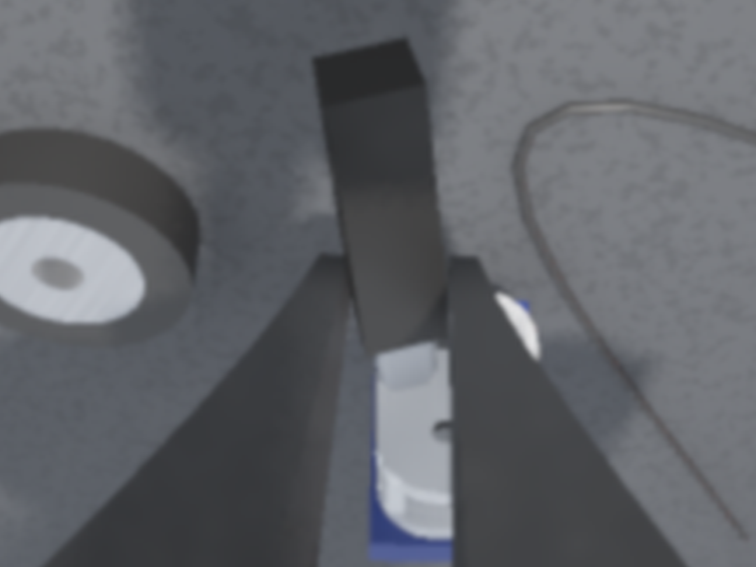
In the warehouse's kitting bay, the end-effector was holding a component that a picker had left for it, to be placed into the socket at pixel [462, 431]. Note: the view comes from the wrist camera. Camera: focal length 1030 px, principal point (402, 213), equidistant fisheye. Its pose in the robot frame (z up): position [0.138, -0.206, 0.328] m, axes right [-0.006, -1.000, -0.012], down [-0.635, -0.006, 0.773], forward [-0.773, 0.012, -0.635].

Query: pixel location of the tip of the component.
(409, 381)
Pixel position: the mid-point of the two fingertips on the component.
(398, 283)
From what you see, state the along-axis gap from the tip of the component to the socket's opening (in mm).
17.1 mm
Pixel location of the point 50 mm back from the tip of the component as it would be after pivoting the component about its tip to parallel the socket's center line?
(409, 171)
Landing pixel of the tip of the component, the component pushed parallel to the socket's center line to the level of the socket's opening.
(409, 431)
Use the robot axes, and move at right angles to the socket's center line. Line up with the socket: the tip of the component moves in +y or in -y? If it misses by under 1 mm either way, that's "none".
-y
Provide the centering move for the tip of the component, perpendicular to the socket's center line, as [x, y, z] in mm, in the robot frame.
[0.0, -9.1, 0.1]
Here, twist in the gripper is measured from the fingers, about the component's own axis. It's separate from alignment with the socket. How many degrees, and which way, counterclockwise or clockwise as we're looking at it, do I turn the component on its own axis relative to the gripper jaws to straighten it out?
15 degrees clockwise
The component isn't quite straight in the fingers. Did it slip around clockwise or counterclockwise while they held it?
It slipped around counterclockwise, 15 degrees.
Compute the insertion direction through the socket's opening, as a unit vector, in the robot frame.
[-1.00, 0.00, 0.00]
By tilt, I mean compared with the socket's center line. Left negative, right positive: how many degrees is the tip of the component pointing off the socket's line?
4°
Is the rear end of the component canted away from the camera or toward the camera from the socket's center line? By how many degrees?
away, 3°
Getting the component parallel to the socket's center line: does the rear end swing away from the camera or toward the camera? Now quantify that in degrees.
toward, 3°
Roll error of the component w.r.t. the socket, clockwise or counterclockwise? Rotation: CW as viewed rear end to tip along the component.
counterclockwise
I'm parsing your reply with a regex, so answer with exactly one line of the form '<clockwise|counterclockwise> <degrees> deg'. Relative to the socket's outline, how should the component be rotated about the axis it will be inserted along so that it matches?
clockwise 15 deg
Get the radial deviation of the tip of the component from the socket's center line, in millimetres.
9.1 mm
